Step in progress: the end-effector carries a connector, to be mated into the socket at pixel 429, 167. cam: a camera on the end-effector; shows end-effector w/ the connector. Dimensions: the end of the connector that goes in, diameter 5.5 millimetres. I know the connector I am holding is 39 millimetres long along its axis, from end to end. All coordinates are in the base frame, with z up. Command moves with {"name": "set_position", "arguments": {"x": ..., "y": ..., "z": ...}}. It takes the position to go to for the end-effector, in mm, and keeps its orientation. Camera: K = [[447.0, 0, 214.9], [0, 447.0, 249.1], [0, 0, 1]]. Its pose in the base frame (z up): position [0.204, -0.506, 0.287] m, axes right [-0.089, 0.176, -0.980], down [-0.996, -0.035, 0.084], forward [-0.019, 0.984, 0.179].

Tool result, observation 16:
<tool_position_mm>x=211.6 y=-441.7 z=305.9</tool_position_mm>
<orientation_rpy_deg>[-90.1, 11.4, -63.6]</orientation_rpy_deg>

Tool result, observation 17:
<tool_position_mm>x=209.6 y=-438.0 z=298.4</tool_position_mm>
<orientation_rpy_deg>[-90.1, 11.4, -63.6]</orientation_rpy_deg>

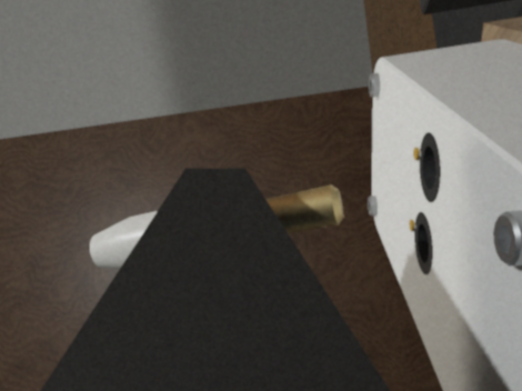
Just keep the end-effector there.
{"name": "set_position", "arguments": {"x": 209.6, "y": -438.0, "z": 298.4}}
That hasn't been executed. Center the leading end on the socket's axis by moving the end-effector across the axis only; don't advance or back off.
{"name": "set_position", "arguments": {"x": 213.6, "y": -433.8, "z": 298.4}}
